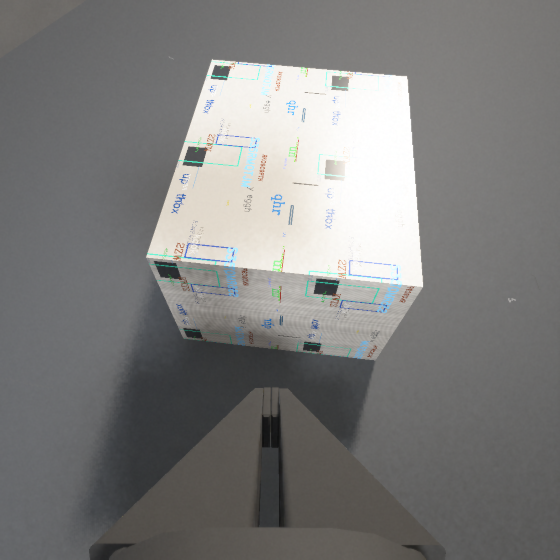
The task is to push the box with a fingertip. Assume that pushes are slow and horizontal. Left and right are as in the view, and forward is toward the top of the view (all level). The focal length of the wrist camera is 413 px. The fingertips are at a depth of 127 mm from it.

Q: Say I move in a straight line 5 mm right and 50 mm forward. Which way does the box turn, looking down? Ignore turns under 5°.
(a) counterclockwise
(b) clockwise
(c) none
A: c

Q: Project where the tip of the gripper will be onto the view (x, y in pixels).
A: (286, 265)

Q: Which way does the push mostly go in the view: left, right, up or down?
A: up

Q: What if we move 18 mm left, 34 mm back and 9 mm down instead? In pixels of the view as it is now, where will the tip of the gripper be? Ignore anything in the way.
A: (205, 529)

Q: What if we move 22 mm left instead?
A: (198, 401)

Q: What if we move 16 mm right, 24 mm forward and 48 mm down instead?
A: (308, 373)

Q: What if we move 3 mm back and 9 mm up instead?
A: (271, 405)
